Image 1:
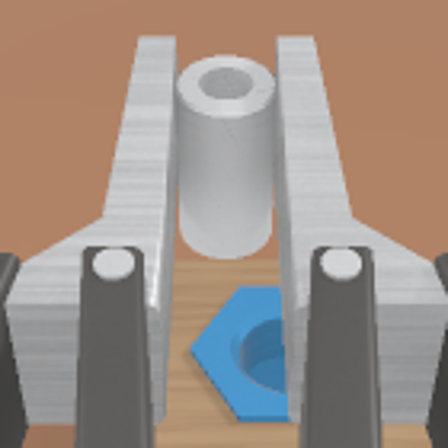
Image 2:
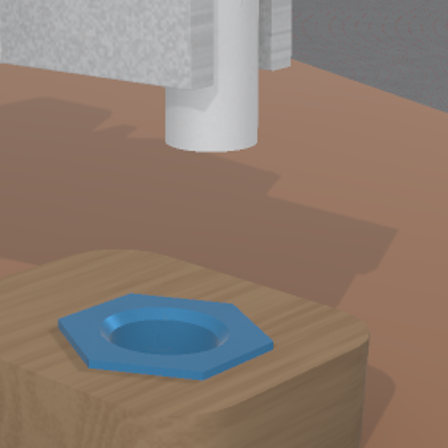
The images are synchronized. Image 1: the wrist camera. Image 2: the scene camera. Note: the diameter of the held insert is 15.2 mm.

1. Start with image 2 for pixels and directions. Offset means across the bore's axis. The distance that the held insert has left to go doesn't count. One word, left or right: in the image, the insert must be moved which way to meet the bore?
left
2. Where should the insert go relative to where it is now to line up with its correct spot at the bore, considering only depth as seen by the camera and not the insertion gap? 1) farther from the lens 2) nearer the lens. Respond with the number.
2
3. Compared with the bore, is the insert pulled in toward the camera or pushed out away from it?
Pushed out
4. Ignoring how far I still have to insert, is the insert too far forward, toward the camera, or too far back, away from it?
It's too far back.
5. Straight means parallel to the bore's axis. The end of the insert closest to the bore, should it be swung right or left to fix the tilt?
It should be swung left.
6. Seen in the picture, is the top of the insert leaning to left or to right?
left
